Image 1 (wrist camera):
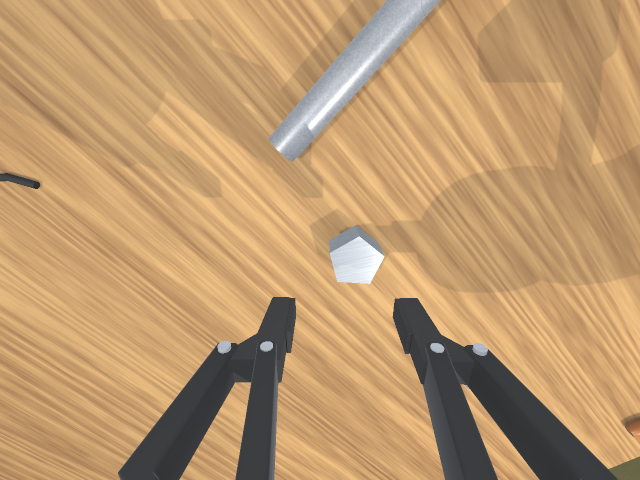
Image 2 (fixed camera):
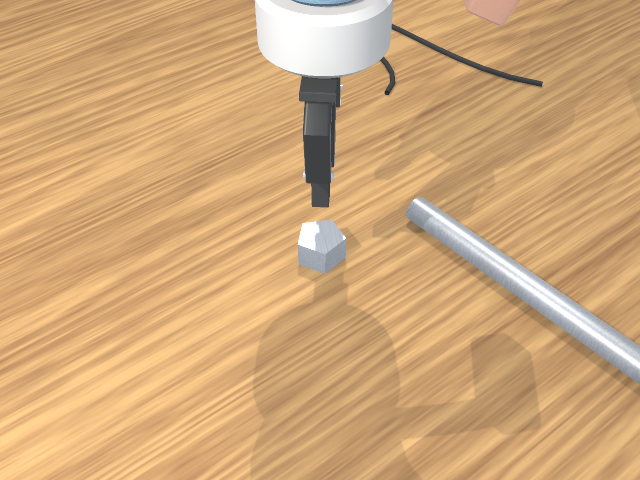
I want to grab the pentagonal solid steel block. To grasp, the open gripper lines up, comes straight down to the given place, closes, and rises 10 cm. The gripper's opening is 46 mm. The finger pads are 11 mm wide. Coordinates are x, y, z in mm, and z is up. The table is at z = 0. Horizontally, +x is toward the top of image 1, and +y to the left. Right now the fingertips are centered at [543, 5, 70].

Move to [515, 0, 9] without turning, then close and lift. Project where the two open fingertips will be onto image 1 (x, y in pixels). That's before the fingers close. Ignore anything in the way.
[312, 288] and [378, 288]

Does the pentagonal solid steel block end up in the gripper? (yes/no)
no
